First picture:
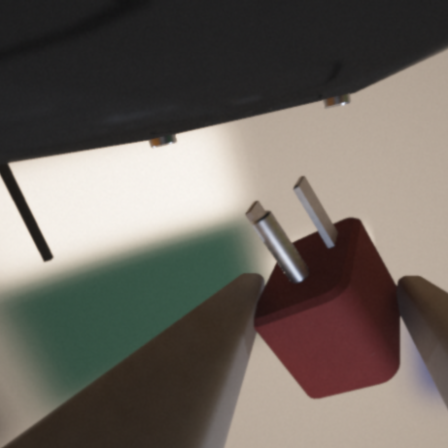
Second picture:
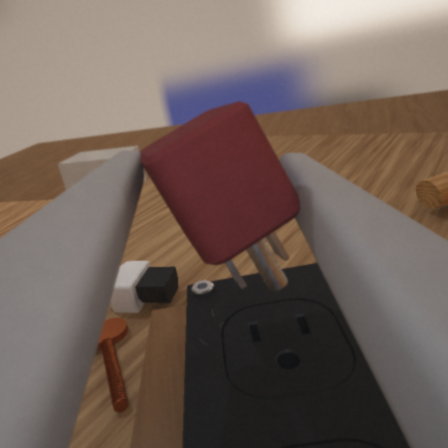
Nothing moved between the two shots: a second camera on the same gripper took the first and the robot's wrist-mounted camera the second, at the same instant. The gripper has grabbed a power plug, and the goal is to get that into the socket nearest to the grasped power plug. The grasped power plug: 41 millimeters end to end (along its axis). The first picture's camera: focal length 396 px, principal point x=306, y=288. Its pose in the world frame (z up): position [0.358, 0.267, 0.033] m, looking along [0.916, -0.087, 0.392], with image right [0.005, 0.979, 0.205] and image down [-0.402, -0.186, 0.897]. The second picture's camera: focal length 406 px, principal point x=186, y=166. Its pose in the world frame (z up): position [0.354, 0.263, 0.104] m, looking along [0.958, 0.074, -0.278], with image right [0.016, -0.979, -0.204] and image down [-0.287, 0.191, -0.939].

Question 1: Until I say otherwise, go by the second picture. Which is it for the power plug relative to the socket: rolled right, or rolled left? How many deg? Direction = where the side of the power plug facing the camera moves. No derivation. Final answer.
14 degrees right
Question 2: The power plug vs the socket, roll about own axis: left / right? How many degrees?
14 degrees right
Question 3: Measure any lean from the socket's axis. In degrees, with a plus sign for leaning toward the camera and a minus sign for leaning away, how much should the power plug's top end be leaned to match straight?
+4°
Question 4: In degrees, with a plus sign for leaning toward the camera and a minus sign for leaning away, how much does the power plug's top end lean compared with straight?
-4°
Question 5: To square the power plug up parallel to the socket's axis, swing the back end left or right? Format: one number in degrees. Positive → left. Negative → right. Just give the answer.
-19
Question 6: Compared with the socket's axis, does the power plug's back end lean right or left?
Left
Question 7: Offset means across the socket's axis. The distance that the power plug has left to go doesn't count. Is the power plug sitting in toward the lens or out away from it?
out
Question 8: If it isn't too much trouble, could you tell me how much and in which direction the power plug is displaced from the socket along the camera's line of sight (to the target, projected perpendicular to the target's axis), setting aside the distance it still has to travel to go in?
2 mm away from the camera
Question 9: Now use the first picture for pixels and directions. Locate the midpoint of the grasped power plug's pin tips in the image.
x=267, y=203
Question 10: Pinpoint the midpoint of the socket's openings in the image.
x=241, y=114
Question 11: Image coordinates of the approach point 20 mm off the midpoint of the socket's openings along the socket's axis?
x=268, y=219
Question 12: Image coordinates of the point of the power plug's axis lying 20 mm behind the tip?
x=315, y=277
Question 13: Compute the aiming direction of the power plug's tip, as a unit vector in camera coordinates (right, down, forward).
[-0.51, -0.75, -0.42]
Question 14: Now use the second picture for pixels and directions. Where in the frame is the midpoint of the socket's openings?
x=282, y=341
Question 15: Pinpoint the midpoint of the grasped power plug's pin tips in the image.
x=269, y=277
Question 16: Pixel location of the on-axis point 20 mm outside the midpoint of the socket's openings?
x=271, y=271
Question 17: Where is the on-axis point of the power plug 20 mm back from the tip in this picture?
x=229, y=208
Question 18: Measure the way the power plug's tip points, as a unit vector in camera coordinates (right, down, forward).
[0.50, 0.85, 0.15]
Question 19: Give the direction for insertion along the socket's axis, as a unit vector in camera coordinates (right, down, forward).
[0.20, 0.94, 0.28]
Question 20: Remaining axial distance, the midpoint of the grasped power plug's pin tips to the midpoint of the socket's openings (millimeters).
17 mm
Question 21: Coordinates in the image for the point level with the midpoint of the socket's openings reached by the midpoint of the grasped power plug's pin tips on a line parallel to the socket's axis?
x=279, y=336
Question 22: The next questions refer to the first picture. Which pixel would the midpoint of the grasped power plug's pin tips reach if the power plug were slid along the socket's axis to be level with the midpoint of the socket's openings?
x=245, y=114
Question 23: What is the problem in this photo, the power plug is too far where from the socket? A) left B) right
B
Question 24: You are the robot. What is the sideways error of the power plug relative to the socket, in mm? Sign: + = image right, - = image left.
+1 mm
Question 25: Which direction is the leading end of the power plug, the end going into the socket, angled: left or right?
left
